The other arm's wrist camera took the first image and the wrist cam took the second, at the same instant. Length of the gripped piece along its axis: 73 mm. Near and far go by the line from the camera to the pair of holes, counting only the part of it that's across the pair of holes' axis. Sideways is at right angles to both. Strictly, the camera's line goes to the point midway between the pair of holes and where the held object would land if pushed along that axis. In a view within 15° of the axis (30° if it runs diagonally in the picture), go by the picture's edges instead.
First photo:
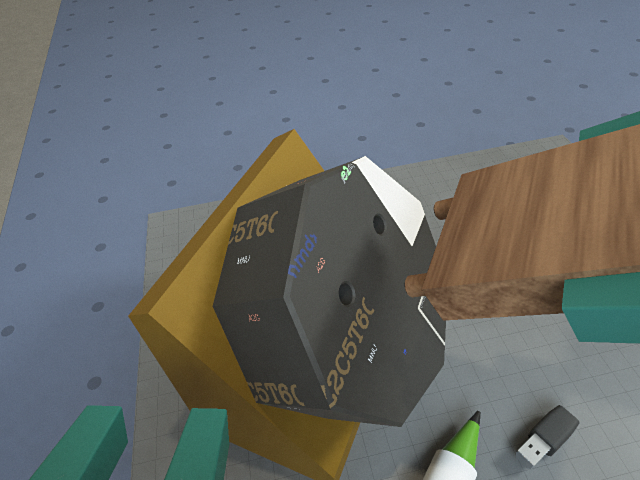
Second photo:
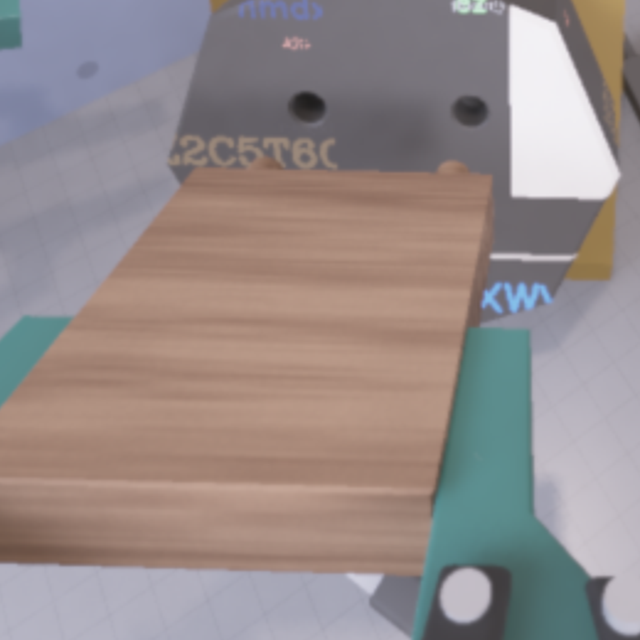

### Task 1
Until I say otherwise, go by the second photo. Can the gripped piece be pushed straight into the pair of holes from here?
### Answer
Yes. It's lined up and straight, so guide it straight in.
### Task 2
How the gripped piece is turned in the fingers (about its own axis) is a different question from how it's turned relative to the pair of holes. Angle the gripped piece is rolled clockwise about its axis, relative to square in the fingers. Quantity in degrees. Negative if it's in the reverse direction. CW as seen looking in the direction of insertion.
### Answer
0.0
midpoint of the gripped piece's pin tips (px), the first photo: (424,246)
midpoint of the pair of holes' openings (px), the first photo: (364,257)
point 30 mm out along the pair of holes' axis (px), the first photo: (438,243)
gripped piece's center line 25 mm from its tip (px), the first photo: (499,232)
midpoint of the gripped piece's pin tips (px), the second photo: (361,172)
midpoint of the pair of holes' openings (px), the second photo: (389,111)
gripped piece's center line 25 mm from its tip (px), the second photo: (323,255)
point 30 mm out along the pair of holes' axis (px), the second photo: (354,187)
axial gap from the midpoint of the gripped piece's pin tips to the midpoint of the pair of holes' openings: 24.8 mm
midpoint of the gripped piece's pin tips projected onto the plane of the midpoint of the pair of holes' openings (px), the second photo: (389,111)
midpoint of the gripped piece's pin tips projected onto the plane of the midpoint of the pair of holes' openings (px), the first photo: (364,257)
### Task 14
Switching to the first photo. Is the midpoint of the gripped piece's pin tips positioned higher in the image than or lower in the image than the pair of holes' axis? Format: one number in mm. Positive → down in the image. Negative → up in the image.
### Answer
0.0
